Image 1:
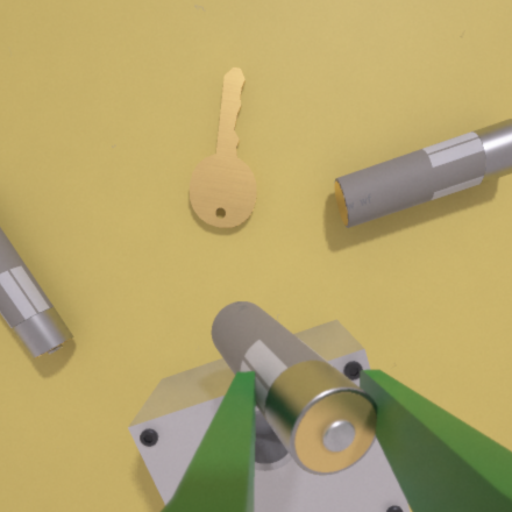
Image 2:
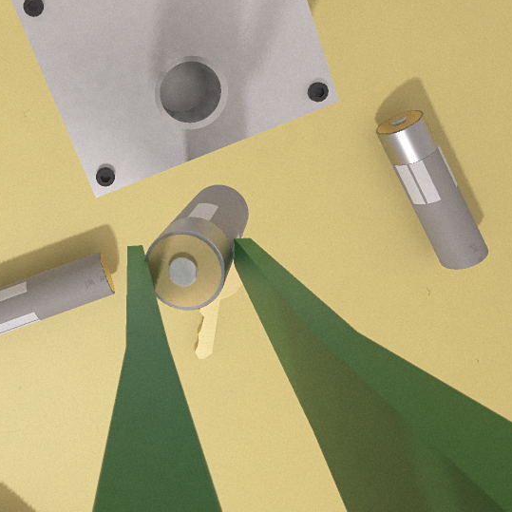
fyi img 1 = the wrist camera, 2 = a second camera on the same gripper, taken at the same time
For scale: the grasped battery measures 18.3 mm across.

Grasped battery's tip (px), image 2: (219, 212)
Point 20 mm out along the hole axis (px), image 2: (202, 101)
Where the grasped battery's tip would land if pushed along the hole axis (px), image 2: (217, 210)

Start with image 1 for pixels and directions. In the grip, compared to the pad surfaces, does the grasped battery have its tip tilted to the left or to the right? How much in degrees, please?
Left, 18 degrees
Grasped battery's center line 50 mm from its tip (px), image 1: (304, 399)

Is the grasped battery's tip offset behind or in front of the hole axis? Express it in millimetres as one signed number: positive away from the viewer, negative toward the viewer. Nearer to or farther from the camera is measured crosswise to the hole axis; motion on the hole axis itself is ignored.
-38.0
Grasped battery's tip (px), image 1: (240, 330)

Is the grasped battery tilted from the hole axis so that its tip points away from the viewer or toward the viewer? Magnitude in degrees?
Toward, 6 degrees

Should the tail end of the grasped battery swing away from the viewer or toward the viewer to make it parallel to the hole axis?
Toward
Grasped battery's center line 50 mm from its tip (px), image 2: (194, 253)
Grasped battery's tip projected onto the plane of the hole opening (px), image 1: (240, 328)
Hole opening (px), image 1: (265, 441)
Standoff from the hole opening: 2.9 mm
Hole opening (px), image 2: (191, 93)

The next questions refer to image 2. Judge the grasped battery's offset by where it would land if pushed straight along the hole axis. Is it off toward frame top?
No

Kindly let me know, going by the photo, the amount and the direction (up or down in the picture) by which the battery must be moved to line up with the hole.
Up, 37.9 mm
